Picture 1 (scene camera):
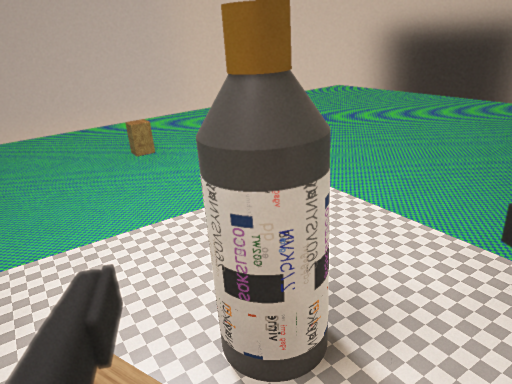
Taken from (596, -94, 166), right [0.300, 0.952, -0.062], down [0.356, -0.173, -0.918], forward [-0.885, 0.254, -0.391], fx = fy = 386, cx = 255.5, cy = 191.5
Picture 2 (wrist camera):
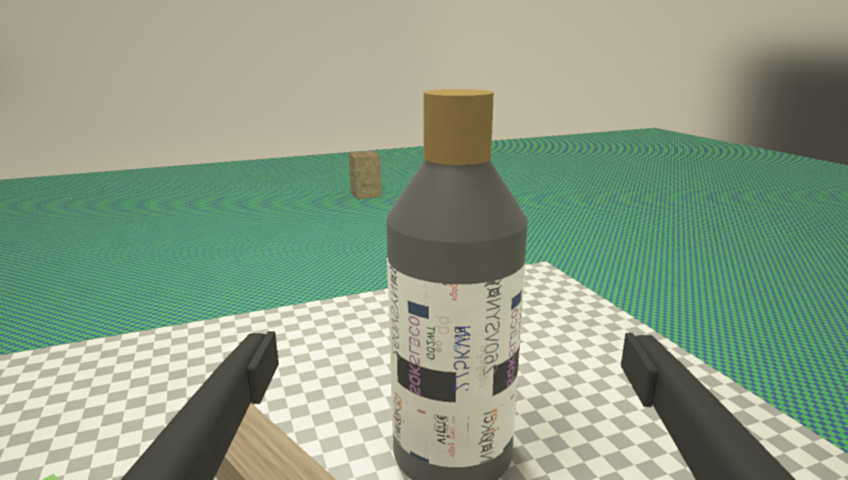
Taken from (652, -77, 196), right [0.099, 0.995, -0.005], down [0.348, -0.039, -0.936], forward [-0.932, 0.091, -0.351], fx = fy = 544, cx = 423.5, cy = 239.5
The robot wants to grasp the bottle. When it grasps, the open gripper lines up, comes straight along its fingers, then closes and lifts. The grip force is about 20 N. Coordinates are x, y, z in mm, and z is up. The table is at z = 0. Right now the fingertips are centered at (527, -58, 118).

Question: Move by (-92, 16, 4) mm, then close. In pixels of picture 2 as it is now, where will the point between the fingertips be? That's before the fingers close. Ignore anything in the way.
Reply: (454, 221)

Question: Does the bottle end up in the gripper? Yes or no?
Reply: Yes

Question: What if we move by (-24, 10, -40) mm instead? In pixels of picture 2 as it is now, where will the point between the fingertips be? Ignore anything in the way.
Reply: (468, 412)

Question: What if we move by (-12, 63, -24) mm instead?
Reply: (642, 382)

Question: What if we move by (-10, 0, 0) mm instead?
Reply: (443, 328)

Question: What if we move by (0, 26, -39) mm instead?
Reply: (533, 457)
